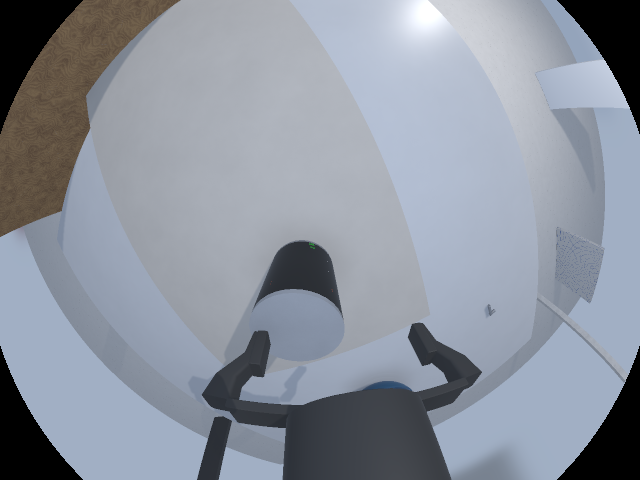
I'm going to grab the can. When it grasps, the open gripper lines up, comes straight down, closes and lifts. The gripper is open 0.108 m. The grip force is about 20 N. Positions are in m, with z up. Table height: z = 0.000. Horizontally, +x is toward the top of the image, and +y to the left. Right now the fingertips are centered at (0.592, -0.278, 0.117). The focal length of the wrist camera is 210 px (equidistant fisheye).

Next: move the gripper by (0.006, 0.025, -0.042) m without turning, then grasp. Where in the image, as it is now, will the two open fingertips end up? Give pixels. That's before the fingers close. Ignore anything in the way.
(249, 299) and (368, 298)

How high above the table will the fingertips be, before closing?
0.075 m

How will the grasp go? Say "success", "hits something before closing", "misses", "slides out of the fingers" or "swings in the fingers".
success

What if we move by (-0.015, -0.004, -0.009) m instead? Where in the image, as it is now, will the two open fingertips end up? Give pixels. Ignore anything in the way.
(278, 342) and (405, 335)

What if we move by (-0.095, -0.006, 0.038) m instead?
(287, 428) and (400, 419)

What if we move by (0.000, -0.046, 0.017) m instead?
(333, 355) and (464, 334)
